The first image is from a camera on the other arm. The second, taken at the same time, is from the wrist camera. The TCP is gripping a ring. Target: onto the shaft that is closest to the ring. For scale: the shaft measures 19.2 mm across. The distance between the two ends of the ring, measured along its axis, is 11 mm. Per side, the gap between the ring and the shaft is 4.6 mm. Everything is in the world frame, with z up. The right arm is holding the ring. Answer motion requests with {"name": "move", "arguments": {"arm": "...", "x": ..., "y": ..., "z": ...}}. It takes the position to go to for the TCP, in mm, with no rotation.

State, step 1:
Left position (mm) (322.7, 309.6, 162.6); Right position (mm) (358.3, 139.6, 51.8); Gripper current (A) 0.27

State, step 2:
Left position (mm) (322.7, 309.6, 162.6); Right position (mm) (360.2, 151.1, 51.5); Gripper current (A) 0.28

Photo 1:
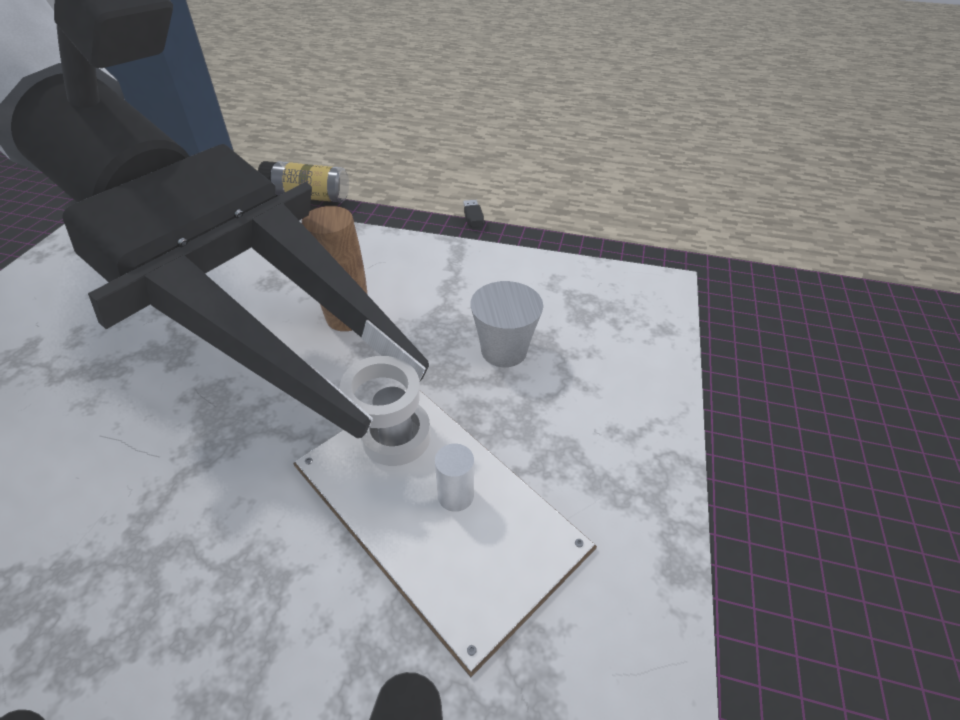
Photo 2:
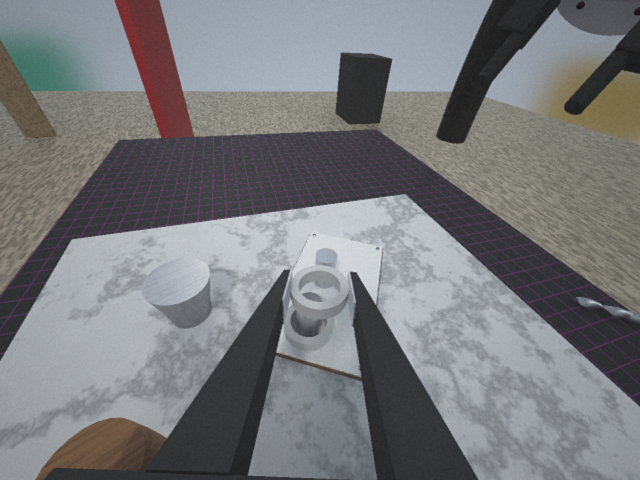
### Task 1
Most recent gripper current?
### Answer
0.28 A
